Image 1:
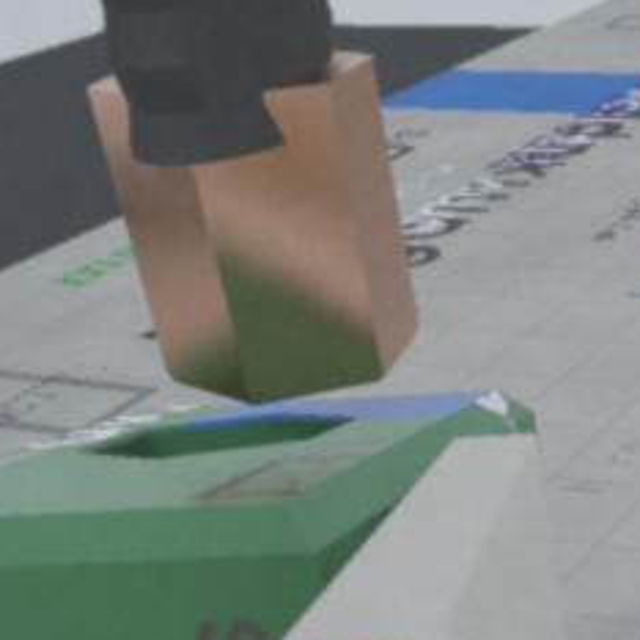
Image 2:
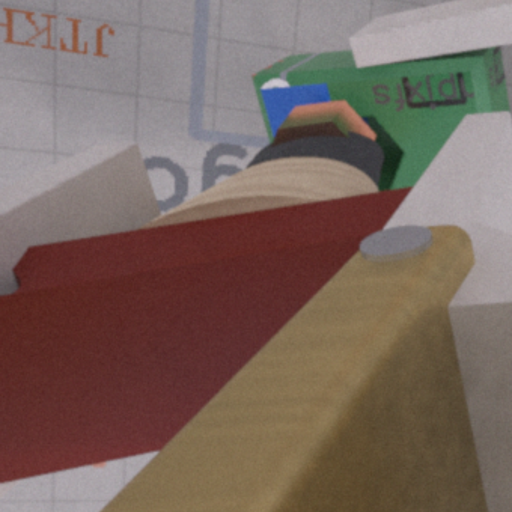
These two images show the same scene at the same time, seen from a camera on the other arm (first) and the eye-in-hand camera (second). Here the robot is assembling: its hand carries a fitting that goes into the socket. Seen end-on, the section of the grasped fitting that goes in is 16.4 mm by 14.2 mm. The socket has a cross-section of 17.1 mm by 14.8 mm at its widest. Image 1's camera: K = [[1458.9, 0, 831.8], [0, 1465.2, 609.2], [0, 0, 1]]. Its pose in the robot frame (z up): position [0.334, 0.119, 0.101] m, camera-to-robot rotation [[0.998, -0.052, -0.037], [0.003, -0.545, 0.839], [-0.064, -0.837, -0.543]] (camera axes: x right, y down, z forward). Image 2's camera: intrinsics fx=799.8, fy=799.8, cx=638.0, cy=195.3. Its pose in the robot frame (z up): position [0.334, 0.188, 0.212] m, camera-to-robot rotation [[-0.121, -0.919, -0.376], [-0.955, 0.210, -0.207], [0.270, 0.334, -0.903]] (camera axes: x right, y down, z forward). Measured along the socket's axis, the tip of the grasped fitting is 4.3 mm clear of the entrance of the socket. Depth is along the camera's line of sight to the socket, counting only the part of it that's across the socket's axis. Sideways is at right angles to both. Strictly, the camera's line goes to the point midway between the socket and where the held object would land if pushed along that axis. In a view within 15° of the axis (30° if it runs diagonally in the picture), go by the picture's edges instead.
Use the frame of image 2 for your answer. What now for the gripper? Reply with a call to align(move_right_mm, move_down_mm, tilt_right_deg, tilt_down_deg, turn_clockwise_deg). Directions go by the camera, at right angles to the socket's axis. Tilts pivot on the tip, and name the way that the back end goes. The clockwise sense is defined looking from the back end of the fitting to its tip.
align(3.2, 4.6, -14, 4, 0)
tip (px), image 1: x=299, y=359
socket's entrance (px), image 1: x=222, y=434
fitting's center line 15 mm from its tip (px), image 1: x=247, y=128
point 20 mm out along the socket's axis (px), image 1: x=164, y=114
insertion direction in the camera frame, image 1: [0.06, 0.96, 0.28]
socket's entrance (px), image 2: x=358, y=156
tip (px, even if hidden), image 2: x=329, y=140
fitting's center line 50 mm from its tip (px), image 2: x=279, y=238
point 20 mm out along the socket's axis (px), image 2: x=317, y=197
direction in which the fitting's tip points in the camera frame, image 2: [-0.24, -0.30, 0.92]
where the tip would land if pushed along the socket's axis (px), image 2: x=337, y=133
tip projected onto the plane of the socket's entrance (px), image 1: x=309, y=423
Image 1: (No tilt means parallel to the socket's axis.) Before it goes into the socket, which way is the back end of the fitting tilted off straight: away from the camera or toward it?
The back end is tilted 14° toward the camera.
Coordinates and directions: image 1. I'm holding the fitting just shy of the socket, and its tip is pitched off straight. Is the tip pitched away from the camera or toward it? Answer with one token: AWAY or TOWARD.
AWAY
